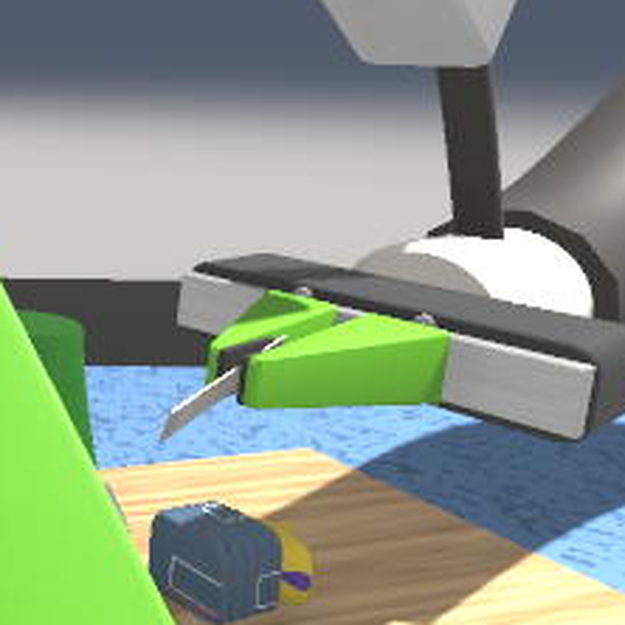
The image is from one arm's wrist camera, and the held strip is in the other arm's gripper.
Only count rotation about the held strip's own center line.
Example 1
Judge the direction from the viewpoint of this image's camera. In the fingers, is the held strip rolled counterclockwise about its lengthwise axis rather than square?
No
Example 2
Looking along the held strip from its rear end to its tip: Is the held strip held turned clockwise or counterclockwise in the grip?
Counterclockwise
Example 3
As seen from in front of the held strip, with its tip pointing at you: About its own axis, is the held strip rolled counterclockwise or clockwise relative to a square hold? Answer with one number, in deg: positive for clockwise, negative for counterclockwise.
+22
